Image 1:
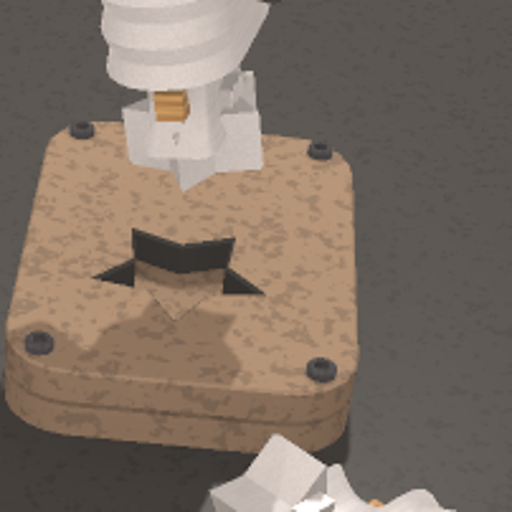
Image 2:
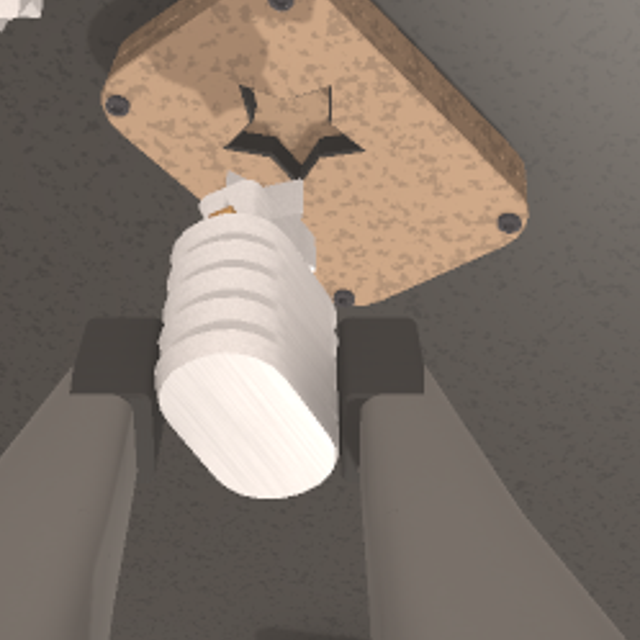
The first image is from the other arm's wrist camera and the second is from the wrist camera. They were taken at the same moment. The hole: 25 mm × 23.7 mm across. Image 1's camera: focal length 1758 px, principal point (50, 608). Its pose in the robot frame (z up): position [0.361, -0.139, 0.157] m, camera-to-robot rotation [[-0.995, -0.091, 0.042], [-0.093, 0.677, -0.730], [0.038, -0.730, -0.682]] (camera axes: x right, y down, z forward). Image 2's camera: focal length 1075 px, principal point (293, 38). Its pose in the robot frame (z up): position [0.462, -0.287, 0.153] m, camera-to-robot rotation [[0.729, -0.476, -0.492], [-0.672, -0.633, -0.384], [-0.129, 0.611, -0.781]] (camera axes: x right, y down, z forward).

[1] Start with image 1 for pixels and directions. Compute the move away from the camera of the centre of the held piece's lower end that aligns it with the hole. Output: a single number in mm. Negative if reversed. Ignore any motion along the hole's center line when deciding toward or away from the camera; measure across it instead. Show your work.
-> Image 1: tip at (202, 155), hole at (179, 270)
Image 2: tip at (258, 213), hole at (291, 132)
Let g be the gap along the axis, d the offset away from image 1's camera, and s the offset to the right in image 1
s ≈ 1.5 mm
In image 1 it looks 16.5 mm out along the axis: 0.85 g + 0.53 d = 16.5
In image 2 it looks -2.8 mm across the axis (right is positive): 0.76 d - 0.65 s = -2.8
Solving: g = 20.9 mm, d = -2.4 mm
Answer: 2.4

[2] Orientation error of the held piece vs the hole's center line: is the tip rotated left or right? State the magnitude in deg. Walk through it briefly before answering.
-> Tip at (202, 155)
20 mm back along its center line: (187, 24)
If it were straight, that would be at (216, 23)
The difference has a component of 28.0 px left
At about 7.33 px/mm, that's 28.0 / 7.33 = 3.8 mm
Its rear end leans asin(3.8 / 20) = 11° that way, so its tip points right
Answer: right, 11 deg

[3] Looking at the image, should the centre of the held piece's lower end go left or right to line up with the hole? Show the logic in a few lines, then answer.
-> Tip at (202, 155), hole at (179, 270)
Gap along the axis ≈ 20.9 mm
Pushed straight in, it lands at (188, 280)
Its miss has a component of 9.9 px right
Scale that way ≈ 6.55 px/mm
Offset = 9.9 / 6.55 = 1.5 mm
Answer: left

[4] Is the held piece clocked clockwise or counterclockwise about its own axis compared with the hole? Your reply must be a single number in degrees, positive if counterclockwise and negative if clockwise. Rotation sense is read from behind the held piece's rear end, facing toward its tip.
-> -13
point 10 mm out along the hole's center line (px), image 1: (185, 213)
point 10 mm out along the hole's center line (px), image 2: (283, 171)
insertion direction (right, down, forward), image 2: [0.13, -0.61, 0.78]
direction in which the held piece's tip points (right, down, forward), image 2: [0.00, -0.50, 0.87]
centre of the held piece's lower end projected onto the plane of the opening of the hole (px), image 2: (276, 128)
